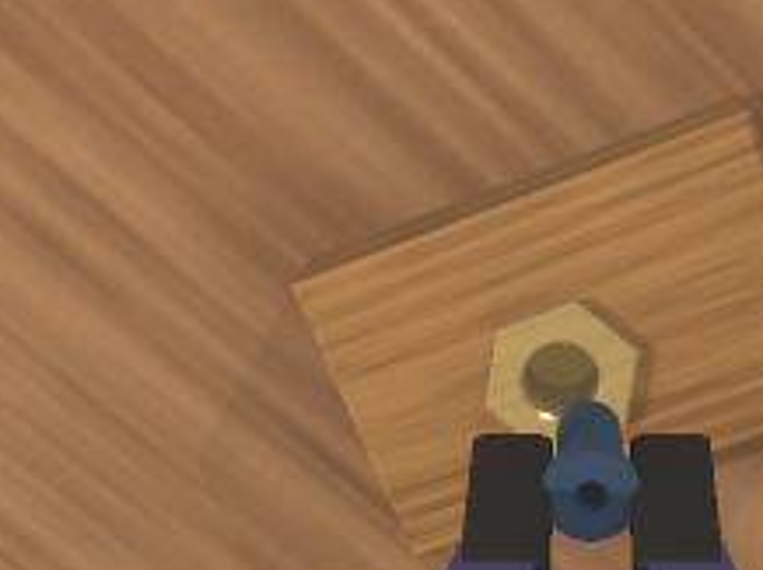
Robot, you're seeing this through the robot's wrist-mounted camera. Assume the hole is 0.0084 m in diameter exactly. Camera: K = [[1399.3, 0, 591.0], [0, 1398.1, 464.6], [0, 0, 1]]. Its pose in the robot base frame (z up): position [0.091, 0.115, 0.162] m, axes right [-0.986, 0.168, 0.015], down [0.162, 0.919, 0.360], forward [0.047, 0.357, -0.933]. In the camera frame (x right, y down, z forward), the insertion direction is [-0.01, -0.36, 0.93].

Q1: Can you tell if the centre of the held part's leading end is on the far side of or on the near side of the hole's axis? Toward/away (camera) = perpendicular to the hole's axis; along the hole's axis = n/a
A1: Far side

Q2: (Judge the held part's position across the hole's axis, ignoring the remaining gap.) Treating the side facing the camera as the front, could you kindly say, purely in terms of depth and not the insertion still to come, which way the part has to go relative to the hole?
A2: Toward the front

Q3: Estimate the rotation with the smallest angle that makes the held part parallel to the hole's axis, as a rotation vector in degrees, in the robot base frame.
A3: [0, 0, 0]

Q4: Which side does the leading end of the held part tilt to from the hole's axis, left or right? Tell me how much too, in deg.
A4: 0.0°

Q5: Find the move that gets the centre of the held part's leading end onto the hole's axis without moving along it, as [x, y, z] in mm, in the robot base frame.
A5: [2.5, -2.2, 0.0]

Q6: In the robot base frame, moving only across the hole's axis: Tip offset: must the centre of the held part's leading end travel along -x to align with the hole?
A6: No
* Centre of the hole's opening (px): (561, 381)
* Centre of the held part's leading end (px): (589, 431)
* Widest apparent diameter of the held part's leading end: 65 px
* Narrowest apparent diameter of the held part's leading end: 61 px
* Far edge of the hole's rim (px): (562, 417)
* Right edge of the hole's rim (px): (600, 381)
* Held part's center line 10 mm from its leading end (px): (590, 466)
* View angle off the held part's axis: 19.7°
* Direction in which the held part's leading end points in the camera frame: [-0.01, -0.36, 0.93]
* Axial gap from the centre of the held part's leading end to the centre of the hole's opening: 11.4 mm
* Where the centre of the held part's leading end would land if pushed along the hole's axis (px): (587, 396)
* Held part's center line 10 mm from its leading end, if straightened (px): (590, 466)
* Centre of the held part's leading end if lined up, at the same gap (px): (561, 415)
